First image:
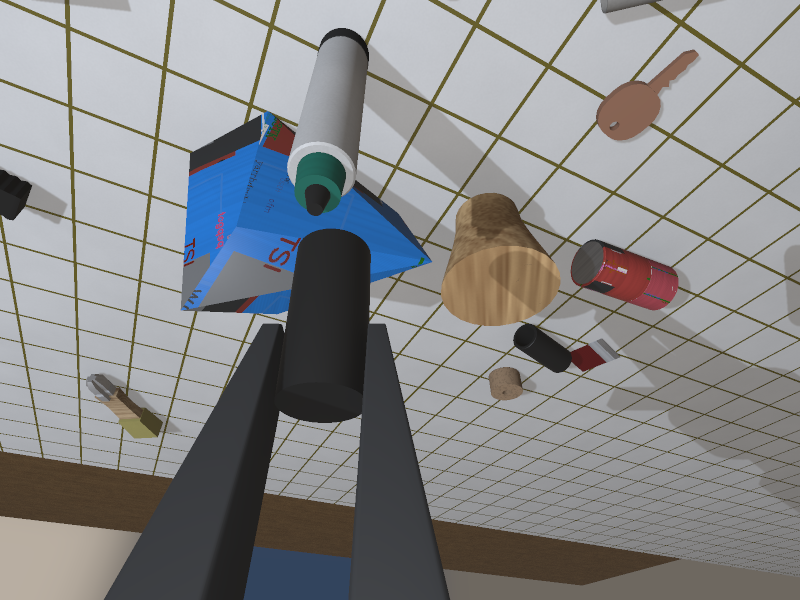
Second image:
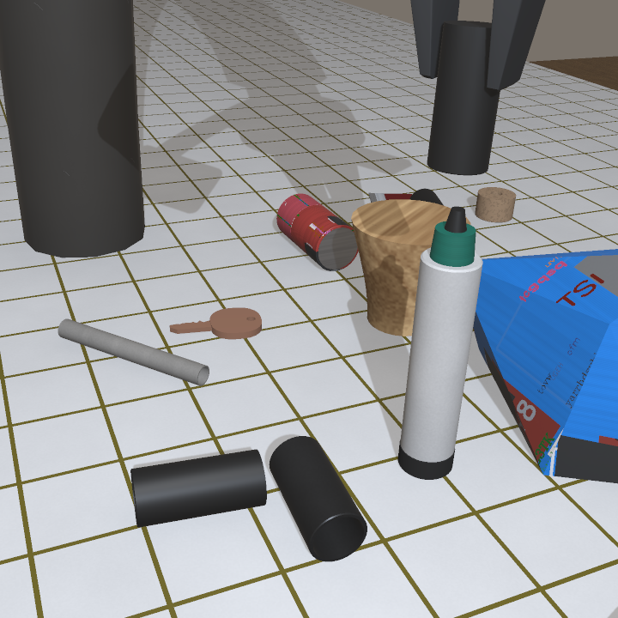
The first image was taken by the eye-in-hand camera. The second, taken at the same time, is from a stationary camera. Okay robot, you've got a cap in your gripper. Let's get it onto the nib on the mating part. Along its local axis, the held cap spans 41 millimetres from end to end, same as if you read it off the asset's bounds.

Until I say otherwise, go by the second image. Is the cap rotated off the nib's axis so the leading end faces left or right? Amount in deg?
left, 1°
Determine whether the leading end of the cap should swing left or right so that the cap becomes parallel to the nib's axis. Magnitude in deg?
right, 1°
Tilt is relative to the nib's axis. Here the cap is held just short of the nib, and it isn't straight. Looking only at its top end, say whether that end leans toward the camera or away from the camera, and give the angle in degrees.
Away from the camera, 4°
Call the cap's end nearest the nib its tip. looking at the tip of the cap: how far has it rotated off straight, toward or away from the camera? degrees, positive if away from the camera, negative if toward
-4°
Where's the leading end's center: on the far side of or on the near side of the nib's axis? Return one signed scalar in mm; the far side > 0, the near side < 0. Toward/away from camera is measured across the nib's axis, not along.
8
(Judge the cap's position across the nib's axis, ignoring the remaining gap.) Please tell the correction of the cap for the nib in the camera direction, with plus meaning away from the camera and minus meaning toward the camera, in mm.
-8 mm
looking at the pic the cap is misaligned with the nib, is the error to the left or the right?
to the left
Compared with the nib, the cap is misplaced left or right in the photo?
Left
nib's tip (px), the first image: [314, 209]
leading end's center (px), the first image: [334, 254]
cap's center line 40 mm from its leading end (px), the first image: [321, 401]
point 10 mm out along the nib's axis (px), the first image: [309, 235]
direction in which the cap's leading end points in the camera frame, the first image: [-0.02, -0.79, 0.61]
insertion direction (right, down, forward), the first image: [0.00, -0.75, 0.66]
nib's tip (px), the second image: [458, 208]
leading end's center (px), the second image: [457, 167]
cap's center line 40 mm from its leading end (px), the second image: [476, 26]
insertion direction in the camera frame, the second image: [-0.03, 0.88, 0.48]
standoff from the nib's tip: 10 mm
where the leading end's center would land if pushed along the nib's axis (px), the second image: [453, 199]
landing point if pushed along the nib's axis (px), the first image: [338, 227]
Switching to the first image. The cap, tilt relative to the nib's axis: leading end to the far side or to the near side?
near side
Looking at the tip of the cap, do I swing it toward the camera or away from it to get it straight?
Away
